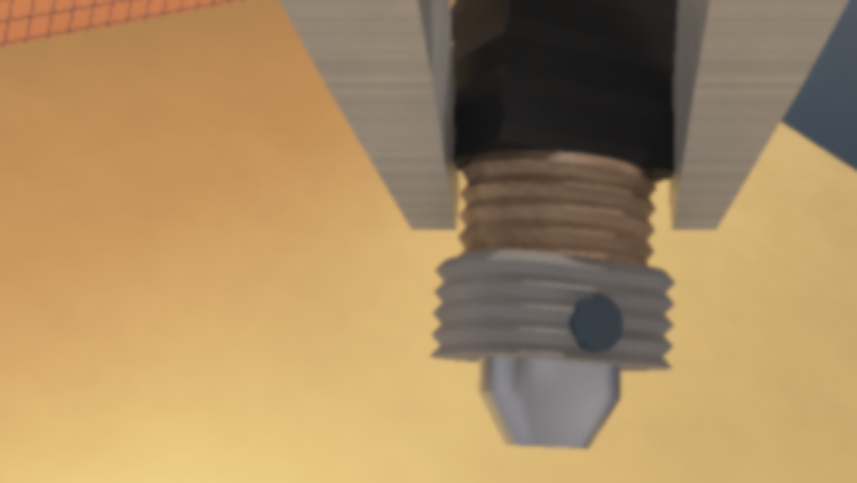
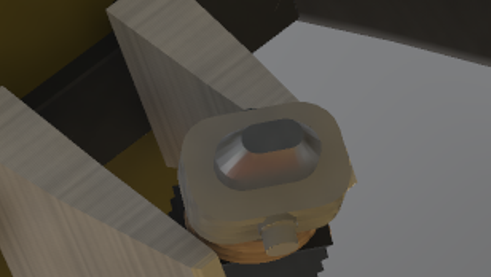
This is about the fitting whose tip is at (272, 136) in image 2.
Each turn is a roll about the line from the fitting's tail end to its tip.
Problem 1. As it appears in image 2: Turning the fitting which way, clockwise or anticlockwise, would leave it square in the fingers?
Anticlockwise
